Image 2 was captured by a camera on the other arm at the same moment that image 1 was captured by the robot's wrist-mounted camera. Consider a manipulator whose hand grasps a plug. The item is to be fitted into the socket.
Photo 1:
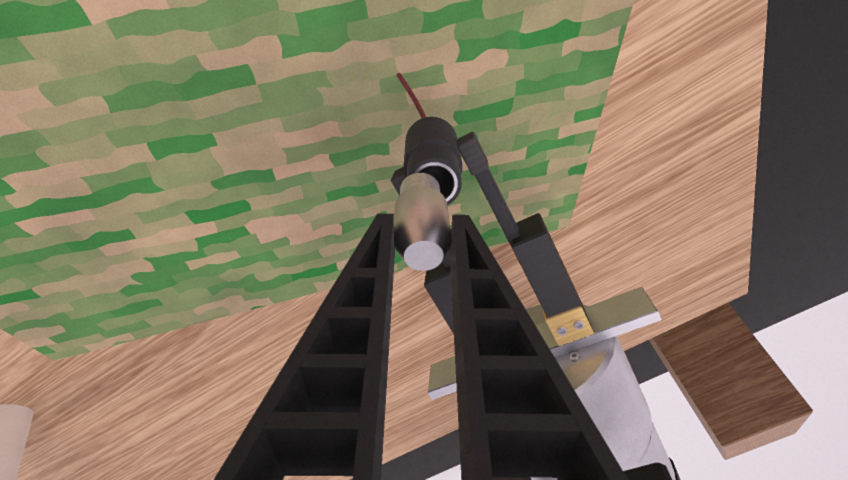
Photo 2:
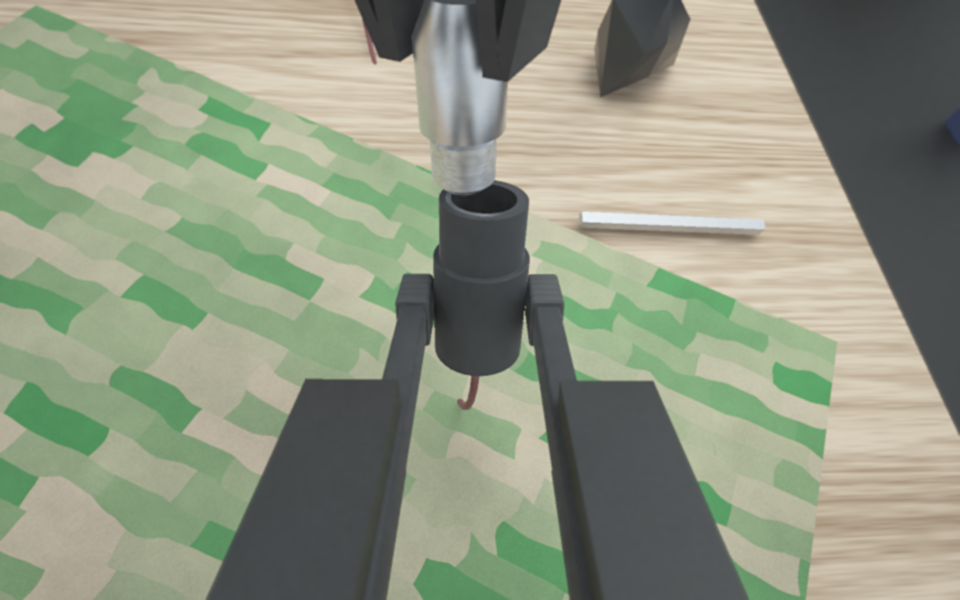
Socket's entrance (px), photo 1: (434, 184)
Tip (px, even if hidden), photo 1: (419, 186)
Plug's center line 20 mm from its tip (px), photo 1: (421, 219)
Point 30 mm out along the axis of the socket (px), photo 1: (436, 224)
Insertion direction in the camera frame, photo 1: [-0.01, -0.52, 0.85]
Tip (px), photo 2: (464, 183)
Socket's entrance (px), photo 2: (484, 198)
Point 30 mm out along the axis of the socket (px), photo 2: (490, 56)
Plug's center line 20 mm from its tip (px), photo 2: (462, 97)
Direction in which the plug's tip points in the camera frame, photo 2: [0.00, 0.72, 0.69]
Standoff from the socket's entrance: 2.3 mm
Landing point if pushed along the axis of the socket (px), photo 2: (464, 192)
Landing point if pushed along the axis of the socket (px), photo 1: (419, 184)

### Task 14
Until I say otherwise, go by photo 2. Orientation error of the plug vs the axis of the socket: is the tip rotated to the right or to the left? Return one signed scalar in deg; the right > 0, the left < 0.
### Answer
2

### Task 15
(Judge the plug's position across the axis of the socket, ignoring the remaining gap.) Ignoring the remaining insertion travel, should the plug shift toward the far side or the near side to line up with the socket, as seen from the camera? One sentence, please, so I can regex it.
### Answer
It should shift toward the near side.

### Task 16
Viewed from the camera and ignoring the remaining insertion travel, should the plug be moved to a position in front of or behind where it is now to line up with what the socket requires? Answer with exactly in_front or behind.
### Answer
in_front

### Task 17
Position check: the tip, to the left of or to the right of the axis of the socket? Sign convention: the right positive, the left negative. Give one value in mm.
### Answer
-4.6

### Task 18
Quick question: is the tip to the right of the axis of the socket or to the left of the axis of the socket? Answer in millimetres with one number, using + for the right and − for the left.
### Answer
-4.6

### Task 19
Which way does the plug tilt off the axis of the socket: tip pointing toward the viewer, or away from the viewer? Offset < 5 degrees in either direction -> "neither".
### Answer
Away
